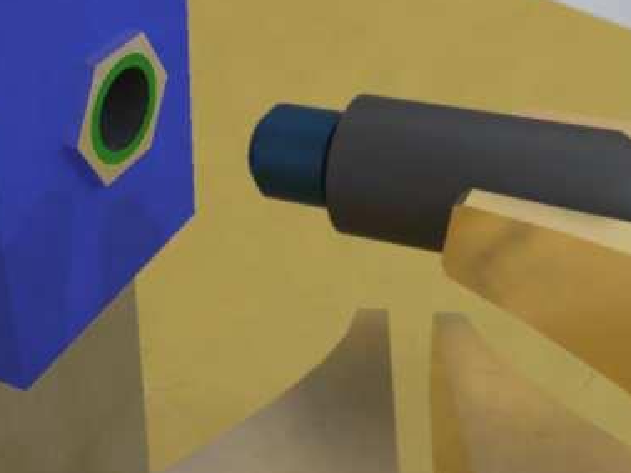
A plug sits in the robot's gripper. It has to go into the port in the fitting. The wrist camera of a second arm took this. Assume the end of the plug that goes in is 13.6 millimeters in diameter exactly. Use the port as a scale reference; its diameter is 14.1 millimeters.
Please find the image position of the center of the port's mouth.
(124, 109)

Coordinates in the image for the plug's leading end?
(264, 148)

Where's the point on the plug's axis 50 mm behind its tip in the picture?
(622, 209)

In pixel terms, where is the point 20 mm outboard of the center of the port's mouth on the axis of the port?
(237, 141)

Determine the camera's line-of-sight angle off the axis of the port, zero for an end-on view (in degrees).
60 degrees

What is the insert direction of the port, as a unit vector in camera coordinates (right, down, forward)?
[-0.92, -0.25, 0.31]

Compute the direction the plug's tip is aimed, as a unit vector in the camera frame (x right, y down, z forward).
[-0.92, -0.15, 0.37]

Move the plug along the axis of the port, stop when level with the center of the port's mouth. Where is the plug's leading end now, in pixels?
(94, 99)

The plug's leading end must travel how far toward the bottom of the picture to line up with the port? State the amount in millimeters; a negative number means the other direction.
0.2

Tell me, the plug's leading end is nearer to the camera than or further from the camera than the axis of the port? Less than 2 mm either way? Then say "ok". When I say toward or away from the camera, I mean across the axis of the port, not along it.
Nearer

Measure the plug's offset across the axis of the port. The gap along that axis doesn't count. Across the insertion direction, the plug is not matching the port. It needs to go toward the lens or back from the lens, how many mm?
Back from the lens, 9.3 mm.

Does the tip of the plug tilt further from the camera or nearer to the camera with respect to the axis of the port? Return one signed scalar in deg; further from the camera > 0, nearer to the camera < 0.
4

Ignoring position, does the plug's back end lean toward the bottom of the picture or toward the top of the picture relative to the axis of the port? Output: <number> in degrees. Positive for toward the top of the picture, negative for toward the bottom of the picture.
6

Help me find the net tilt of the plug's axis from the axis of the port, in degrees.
7 degrees
